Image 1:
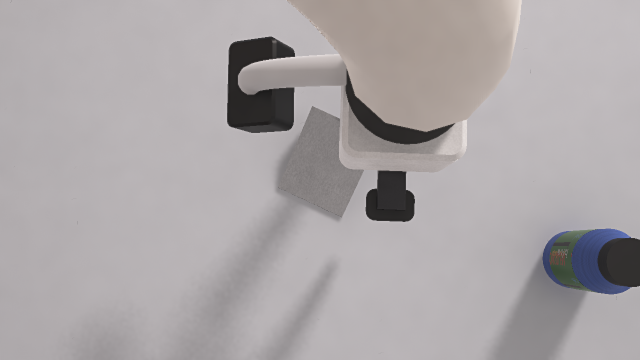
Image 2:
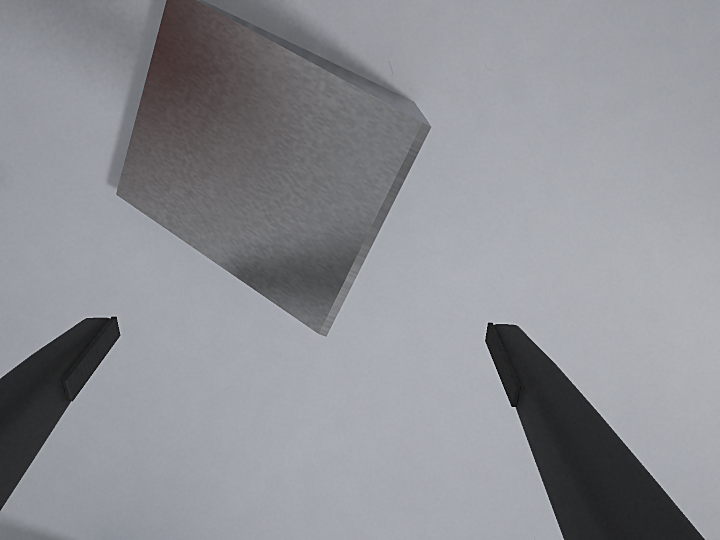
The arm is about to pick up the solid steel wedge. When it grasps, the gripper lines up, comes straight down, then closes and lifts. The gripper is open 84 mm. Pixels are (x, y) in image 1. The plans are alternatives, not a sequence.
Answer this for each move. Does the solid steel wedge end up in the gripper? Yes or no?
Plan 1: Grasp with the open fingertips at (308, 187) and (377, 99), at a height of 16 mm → No
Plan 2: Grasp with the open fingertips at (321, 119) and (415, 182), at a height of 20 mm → No
